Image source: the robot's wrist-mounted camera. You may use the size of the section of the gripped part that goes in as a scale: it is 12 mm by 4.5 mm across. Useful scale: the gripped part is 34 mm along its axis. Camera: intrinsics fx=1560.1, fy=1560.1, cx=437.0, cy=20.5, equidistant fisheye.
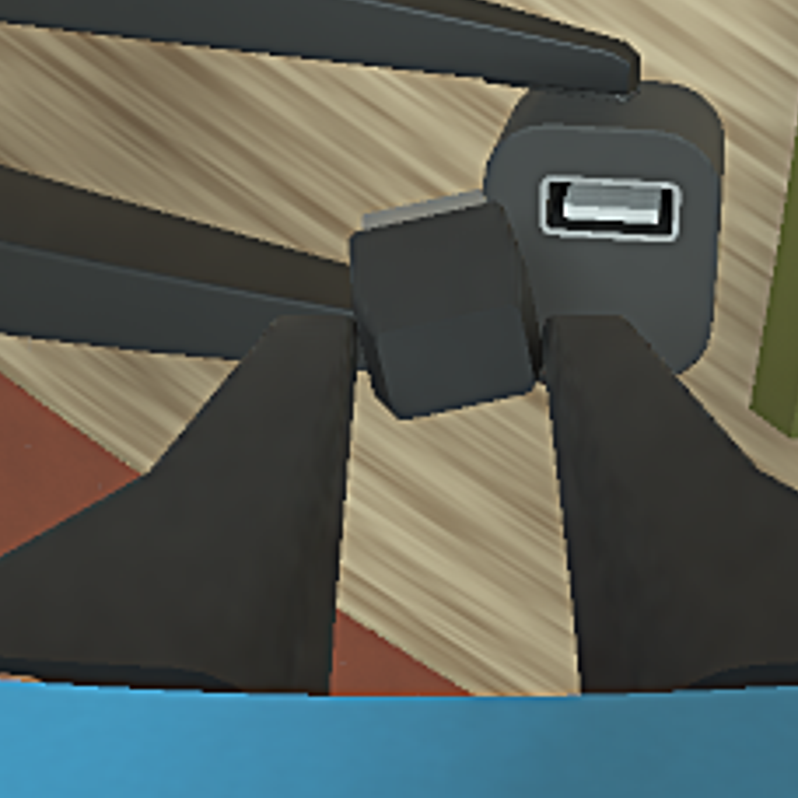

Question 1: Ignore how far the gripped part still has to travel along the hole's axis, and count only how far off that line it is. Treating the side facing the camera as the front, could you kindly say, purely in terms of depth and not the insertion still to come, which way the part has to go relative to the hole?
Toward the front
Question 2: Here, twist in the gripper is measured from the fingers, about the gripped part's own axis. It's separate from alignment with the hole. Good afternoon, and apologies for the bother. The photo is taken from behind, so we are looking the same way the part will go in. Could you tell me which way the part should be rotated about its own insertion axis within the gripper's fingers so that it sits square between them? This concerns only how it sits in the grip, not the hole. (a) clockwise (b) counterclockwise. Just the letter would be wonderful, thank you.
a
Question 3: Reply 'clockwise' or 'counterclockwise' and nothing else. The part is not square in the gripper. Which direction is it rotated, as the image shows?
counterclockwise
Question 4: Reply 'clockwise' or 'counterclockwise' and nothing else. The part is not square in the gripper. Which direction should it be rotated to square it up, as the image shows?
clockwise
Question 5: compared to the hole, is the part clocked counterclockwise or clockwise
counterclockwise
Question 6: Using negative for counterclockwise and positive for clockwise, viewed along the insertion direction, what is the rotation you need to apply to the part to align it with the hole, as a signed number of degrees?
+12°
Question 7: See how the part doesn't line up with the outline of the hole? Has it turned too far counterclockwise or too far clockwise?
counterclockwise
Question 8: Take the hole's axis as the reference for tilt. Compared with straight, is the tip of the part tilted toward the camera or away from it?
The tip is tilted 9° away from the camera.
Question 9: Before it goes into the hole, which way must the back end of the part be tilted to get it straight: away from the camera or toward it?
The back end must be tilted 9° away from the camera.
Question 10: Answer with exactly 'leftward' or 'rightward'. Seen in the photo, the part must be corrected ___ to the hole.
rightward
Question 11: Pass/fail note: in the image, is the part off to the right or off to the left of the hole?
Off to the left
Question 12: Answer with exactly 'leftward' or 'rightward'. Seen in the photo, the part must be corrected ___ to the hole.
rightward
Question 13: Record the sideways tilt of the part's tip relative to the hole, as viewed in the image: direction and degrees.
Left, 14°
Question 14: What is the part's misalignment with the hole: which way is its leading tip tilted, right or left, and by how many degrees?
Left, 14 degrees
